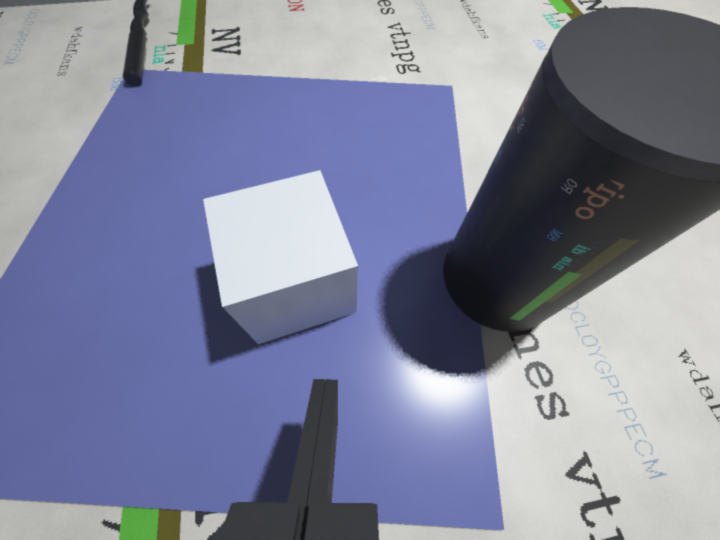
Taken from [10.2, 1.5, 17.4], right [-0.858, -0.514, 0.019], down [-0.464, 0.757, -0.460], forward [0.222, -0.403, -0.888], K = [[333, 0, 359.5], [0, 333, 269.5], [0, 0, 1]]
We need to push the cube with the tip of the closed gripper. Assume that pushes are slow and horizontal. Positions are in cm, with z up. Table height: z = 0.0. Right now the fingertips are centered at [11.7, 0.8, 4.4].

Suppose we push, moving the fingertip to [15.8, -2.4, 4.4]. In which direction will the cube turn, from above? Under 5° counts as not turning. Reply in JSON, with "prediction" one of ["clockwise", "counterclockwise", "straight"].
{"prediction": "straight"}
